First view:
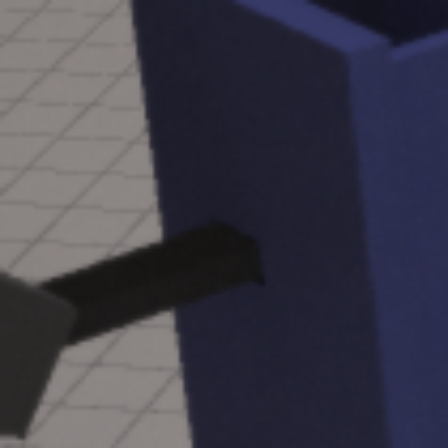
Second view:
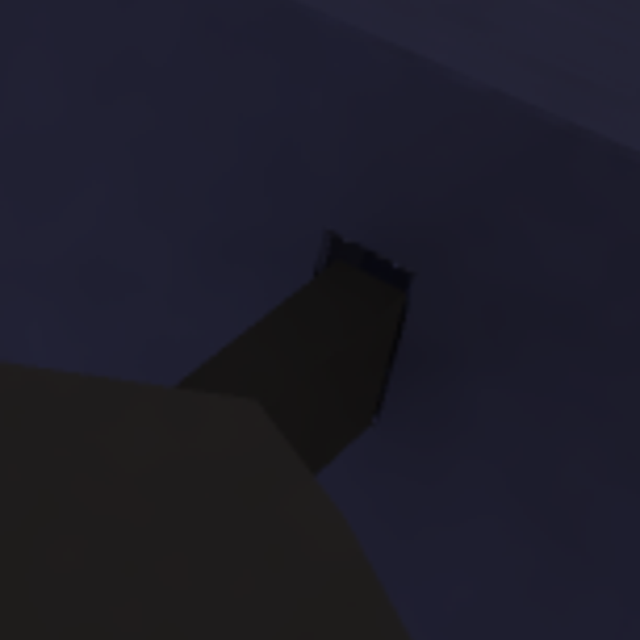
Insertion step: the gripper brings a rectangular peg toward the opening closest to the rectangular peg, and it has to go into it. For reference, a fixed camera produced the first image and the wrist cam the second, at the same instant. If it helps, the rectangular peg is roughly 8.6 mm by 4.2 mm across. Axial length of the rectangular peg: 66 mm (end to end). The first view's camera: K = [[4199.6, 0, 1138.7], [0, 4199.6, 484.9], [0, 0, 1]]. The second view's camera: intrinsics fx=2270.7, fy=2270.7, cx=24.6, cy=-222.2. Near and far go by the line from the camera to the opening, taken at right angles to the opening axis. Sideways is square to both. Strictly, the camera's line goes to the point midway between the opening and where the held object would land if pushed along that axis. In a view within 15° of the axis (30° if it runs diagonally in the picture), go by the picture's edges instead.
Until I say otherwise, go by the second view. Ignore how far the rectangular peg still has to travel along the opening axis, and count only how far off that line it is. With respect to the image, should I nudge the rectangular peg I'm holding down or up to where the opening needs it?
up
